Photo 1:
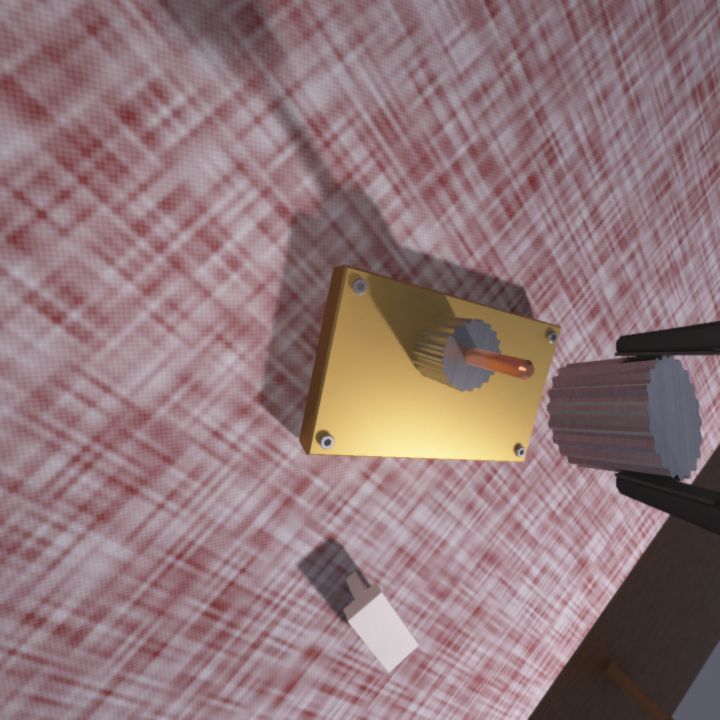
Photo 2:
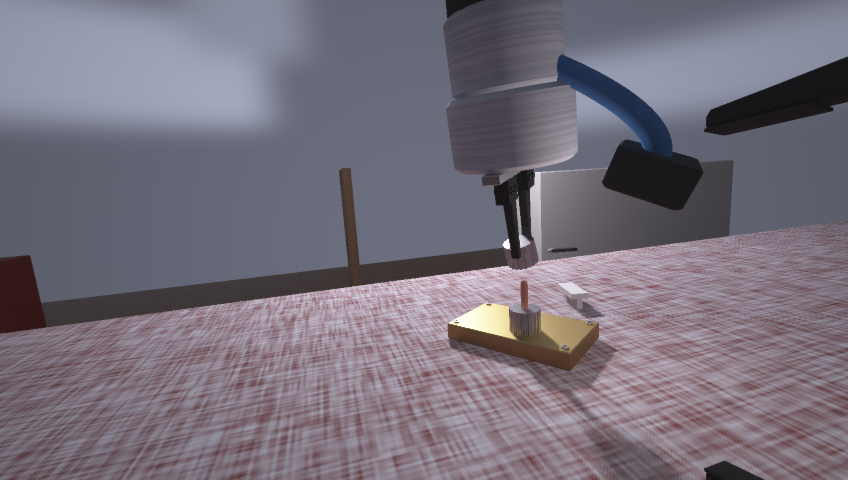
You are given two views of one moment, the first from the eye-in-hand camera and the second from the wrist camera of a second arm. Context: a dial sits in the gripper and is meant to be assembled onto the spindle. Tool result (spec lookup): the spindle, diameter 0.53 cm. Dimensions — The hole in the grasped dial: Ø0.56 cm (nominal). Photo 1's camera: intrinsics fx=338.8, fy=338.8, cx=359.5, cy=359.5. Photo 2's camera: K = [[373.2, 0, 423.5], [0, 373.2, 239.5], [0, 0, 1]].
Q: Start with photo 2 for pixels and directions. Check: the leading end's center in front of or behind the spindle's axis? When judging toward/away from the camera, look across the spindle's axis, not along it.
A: Behind

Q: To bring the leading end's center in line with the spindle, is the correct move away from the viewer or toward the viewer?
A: Toward

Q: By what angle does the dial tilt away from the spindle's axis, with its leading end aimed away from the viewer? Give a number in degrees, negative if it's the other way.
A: 15

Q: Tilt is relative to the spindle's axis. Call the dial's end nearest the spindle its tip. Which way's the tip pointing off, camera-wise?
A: Away from the camera.

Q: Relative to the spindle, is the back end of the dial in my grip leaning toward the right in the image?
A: No

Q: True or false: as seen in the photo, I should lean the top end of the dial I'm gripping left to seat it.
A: False
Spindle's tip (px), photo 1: [529, 371]
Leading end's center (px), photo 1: [577, 413]
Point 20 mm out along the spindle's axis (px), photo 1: [612, 392]
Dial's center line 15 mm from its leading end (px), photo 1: [659, 415]
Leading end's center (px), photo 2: [523, 262]
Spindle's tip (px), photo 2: [523, 280]
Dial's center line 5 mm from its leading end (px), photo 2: [521, 256]
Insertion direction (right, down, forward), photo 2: [0.07, 0.99, 0.15]
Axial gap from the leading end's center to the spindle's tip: 12.4 mm
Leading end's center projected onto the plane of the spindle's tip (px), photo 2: [523, 277]
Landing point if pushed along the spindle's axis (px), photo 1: [532, 398]

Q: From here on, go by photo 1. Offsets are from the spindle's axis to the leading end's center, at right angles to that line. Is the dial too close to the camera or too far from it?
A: Too far

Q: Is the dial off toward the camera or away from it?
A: away
